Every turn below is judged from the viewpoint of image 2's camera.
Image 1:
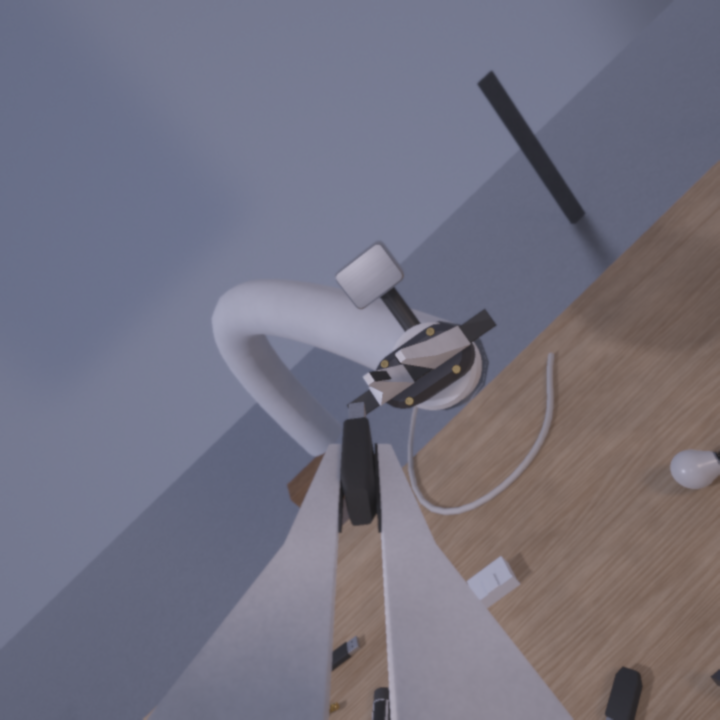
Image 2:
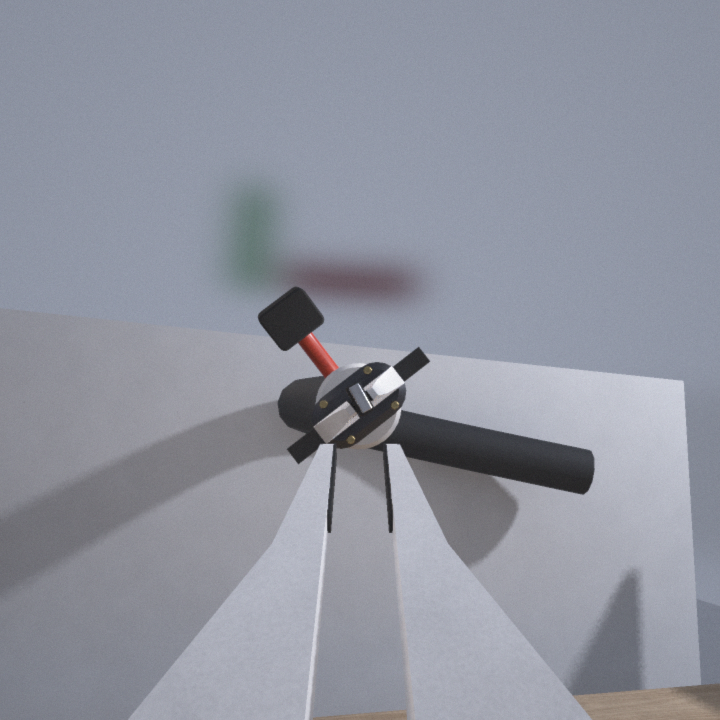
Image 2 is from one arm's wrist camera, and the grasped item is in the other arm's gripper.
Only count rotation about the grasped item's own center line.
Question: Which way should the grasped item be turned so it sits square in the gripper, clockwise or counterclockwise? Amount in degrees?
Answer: 8 deg counterclockwise
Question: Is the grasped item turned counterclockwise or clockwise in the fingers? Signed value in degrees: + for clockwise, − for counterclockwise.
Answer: 8
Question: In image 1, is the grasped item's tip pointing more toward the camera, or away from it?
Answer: away
